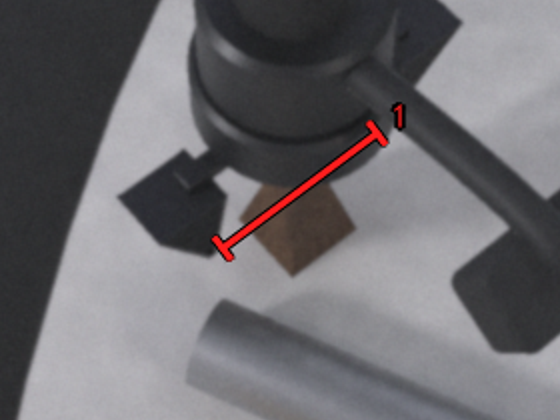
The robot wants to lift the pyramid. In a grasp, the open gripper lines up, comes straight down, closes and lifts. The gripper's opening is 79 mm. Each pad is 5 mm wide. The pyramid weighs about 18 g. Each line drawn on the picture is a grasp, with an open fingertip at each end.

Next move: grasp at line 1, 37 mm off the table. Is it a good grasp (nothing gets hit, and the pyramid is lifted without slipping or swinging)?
Yes.
